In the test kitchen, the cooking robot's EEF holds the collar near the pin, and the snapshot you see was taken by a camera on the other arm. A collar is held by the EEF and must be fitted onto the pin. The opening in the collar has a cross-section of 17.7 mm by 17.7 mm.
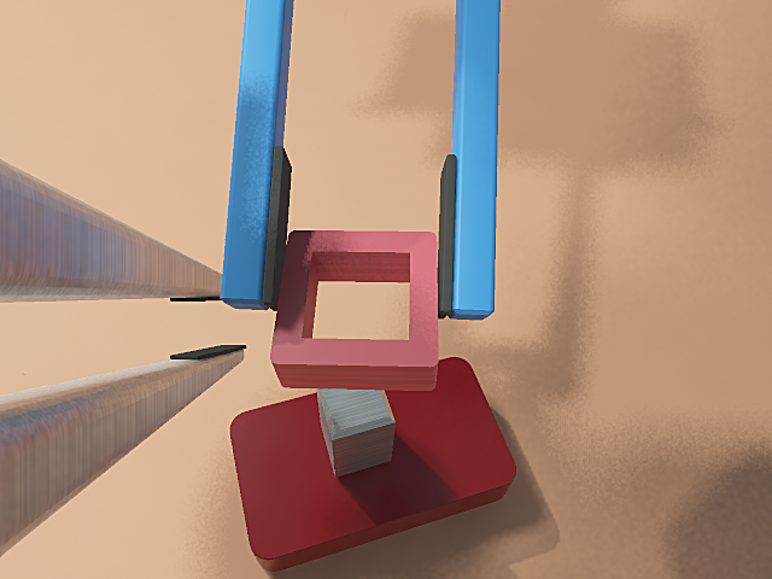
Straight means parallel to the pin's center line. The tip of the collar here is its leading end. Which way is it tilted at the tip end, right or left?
right

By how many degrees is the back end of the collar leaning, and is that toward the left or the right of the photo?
4°, toward the left.

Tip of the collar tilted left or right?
Right

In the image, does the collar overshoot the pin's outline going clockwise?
Yes.

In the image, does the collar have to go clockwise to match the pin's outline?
No.

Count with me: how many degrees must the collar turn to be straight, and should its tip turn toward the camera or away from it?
4 degrees, toward the camera.

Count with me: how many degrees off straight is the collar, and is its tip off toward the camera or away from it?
4 degrees, away from the camera.

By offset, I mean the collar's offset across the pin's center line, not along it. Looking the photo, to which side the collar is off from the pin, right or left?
Right

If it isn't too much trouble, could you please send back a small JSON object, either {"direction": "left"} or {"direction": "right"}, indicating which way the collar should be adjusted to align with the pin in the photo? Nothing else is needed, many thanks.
{"direction": "left"}

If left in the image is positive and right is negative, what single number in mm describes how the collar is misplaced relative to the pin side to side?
-1.5 mm

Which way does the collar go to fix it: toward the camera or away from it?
Away from the camera, 4.9 mm.

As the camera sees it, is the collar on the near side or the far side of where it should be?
the near side
